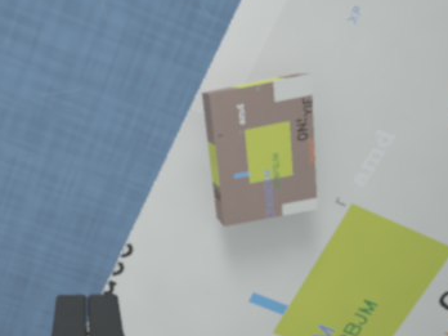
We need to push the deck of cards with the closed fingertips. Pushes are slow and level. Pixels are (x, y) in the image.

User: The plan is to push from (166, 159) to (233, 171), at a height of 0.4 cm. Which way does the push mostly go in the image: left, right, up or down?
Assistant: right

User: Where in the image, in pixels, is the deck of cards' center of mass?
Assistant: (260, 151)

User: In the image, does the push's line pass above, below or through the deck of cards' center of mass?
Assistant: Below it

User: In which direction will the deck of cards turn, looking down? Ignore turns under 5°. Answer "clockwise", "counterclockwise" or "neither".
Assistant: counterclockwise
